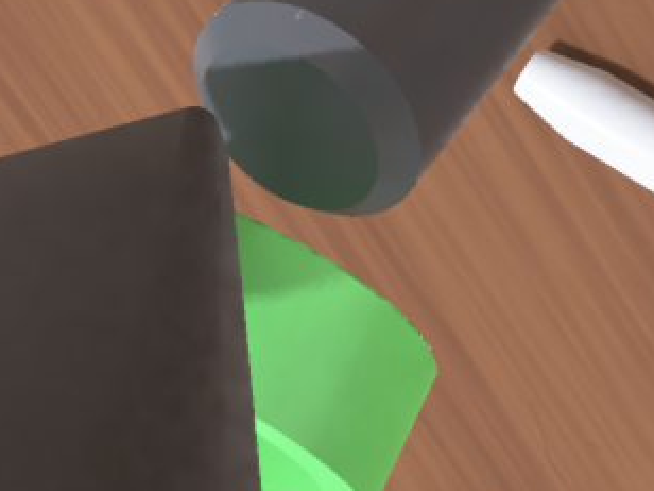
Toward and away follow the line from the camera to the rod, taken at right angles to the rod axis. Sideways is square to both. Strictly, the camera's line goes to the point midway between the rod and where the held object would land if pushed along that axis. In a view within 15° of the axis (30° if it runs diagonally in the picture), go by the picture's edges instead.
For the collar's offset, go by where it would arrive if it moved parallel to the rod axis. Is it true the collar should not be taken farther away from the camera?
Yes

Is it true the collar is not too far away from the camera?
No

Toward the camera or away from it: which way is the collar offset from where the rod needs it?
Away

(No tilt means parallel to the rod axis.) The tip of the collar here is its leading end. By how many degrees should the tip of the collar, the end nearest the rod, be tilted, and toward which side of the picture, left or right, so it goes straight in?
12° to the right

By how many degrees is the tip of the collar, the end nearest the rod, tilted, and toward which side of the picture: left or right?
12° to the left

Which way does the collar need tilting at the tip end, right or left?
Right

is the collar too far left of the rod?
no

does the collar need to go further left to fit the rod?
yes

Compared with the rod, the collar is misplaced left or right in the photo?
Right

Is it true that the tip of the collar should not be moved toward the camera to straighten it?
Yes
